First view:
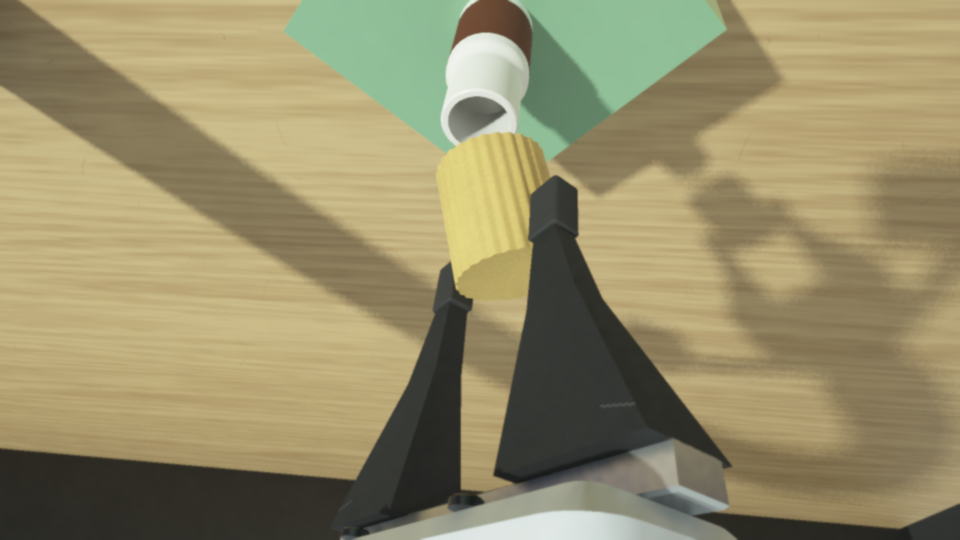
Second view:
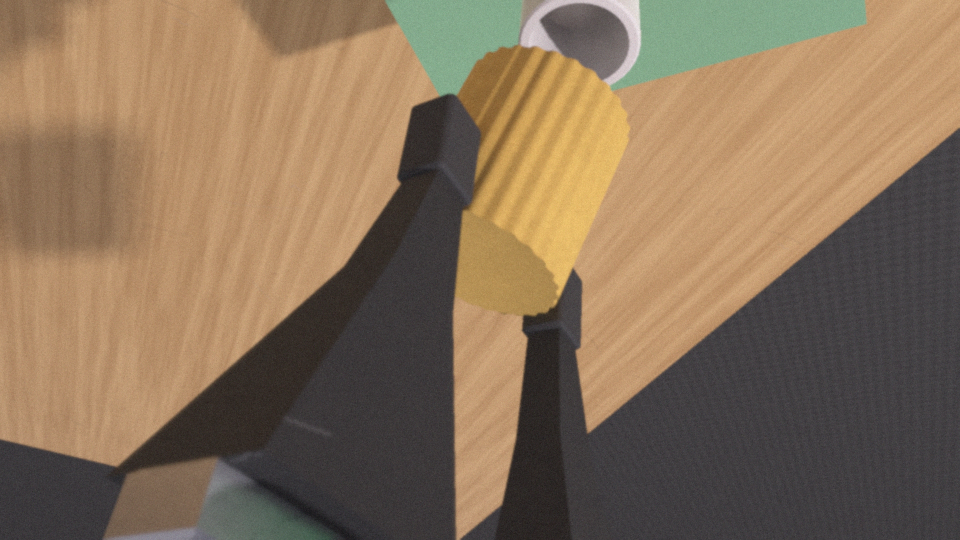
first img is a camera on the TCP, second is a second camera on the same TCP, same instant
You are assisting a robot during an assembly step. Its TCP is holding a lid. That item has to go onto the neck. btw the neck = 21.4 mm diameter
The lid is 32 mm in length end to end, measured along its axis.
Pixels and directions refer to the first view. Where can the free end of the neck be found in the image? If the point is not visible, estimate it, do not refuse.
(479, 124)
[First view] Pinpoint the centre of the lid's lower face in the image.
(490, 168)
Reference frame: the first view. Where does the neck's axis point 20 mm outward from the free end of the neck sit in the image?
(470, 172)
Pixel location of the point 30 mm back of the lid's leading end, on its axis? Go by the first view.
(513, 270)
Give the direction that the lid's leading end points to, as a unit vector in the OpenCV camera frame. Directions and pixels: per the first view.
[-0.18, -0.89, 0.41]
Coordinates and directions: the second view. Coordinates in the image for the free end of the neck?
(578, 46)
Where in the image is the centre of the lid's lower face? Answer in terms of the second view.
(547, 111)
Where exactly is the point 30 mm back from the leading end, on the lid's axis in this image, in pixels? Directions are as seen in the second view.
(474, 253)
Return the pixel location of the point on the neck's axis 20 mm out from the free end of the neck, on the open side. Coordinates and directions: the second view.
(576, 123)
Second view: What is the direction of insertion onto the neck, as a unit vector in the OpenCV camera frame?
[0.09, -0.78, 0.61]
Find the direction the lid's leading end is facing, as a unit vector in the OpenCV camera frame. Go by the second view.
[0.41, -0.80, 0.44]
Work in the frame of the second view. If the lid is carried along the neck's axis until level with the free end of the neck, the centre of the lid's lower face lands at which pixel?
(550, 57)
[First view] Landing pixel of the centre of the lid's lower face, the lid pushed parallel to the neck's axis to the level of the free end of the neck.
(495, 134)
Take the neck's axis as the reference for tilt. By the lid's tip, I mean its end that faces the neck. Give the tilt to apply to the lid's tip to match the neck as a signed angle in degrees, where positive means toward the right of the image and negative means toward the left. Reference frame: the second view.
-19°
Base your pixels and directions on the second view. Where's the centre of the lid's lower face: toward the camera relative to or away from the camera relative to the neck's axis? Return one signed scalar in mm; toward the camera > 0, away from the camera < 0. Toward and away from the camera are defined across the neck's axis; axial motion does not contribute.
-2.5
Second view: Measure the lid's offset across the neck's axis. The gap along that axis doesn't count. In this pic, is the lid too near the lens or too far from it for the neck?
Too far
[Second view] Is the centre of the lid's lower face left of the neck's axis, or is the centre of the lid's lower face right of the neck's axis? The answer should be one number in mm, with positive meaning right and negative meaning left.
-4.9
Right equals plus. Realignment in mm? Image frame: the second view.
4.9 mm
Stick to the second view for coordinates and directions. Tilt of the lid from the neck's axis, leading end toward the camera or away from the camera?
toward
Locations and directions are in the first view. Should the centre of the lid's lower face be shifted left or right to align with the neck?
left
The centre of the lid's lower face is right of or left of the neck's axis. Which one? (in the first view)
right
